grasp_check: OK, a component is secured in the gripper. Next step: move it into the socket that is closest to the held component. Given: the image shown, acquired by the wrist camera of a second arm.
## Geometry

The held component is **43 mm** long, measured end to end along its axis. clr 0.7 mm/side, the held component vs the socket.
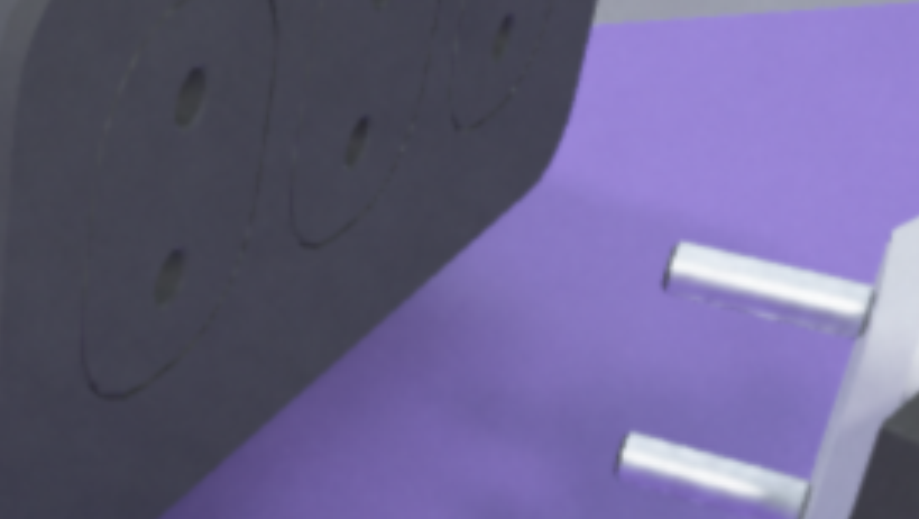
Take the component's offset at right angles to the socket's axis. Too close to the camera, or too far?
Too far.
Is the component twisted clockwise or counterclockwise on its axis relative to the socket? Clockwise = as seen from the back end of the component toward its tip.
Counterclockwise
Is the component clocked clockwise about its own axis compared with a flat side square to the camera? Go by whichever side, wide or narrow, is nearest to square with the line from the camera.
No
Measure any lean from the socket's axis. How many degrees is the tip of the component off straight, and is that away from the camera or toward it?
8°, toward the camera
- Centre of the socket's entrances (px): (182, 190)
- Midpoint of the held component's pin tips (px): (641, 363)
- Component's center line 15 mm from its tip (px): (836, 413)
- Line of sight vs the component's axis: 87°
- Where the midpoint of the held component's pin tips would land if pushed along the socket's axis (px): (192, 207)
